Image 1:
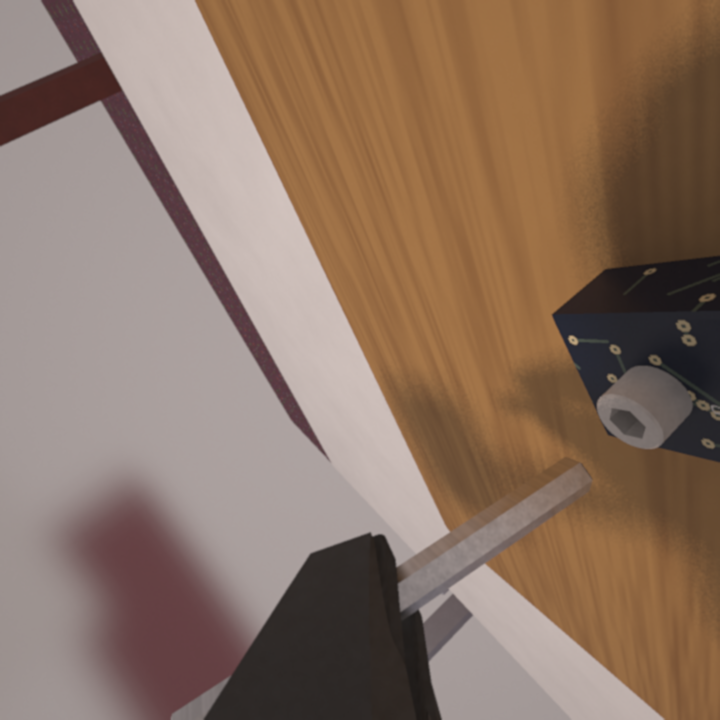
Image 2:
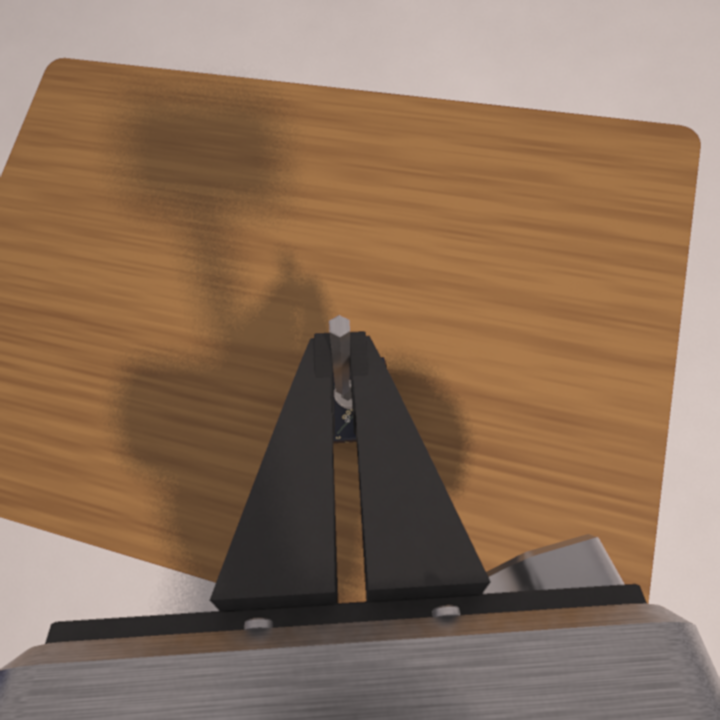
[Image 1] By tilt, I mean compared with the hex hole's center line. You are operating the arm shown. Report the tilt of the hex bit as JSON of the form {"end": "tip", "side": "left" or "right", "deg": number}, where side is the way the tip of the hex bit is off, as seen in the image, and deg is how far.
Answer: {"end": "tip", "side": "right", "deg": 9}
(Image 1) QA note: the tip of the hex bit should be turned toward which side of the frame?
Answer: Left
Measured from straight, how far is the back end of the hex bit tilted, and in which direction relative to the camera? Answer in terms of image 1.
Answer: 3°, toward the camera
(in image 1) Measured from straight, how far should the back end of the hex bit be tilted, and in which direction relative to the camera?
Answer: 3°, away from the camera
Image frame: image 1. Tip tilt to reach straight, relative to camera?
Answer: 3° toward the camera.
